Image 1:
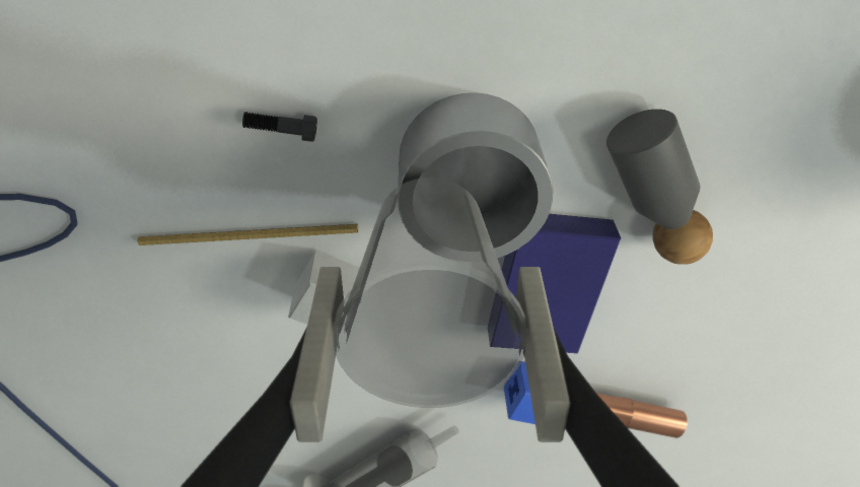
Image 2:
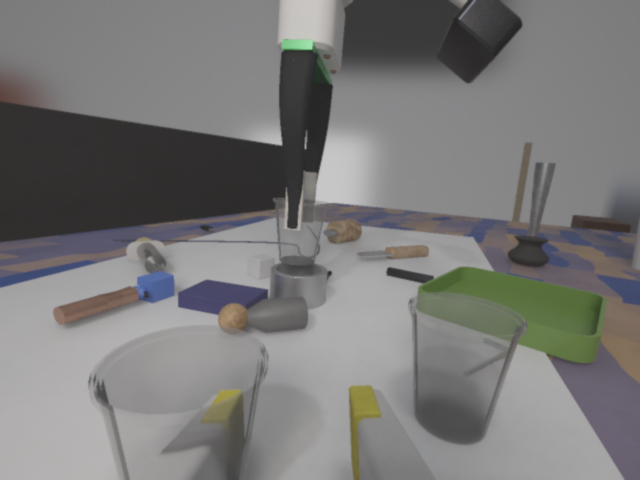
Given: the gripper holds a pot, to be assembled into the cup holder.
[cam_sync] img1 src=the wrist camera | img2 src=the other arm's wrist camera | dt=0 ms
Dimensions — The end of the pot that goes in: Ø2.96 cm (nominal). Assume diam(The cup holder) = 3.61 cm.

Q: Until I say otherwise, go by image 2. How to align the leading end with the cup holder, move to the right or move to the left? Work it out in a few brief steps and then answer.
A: Leading end at (297, 260), cup holder at (299, 268)
Gap along the axis ≈ 2.9 mm
Pushed straight in, it lands at (297, 264)
Its miss has a component of 2.4 px to the left
Scale that way ≈ 1.24 px/mm
Offset = 2.4 / 1.24 = 1.9 mm
So: right
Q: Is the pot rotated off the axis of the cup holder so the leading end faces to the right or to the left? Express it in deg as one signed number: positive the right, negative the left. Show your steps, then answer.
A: Leading end at (297, 260)
20 mm back along its center line: (298, 236)
If it were straight, that would be at (298, 236)
The difference has a component of 0.6 px to the right
At about 1.23 px/mm, that's 0.6 / 1.23 = 0.5 mm
Its tail end leans asin(0.5 / 20) = 1° that way, so its leading end points to the left
So: -1
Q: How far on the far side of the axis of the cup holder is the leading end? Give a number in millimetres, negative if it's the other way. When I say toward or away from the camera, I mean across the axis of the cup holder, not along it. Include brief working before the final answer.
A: Image 2: leading end at (297, 260), cup holder at (299, 268)
Image 1: leading end at (429, 222), cup holder at (475, 201)
Let g be the gap along the axis, d the offset away from image 2's camera, and s the offset to the right in image 2
s ≈ -1.9 mm
In image 2 it looks 6.6 mm out along the axis: 0.96 g + 0.28 d = 6.6
In image 1 it looks -13.7 mm across the axis (right is positive): -1.0 d - 0.06 s = -13.7
Solving: g = 2.8 mm, d = 13.8 mm
So: 13.8
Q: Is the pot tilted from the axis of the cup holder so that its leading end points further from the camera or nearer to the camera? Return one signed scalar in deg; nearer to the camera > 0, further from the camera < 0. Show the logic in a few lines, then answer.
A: If it were straight, the pot would be seen about 75° from end-on
It's seen about 76° from end-on
Its tail end leans 76 - 75 = 1° further from the camera, so its leading end points nearer to the camera
So: 1
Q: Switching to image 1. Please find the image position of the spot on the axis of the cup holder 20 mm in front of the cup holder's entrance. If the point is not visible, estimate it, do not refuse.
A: (481, 243)
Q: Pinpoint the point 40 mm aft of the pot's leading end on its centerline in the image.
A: (429, 315)
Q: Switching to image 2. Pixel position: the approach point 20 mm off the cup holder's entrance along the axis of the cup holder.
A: (300, 244)
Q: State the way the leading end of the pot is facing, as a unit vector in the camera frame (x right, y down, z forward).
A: [-0.08, 0.98, 0.18]
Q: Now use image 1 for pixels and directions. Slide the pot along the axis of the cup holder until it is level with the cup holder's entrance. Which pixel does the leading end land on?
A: (429, 216)
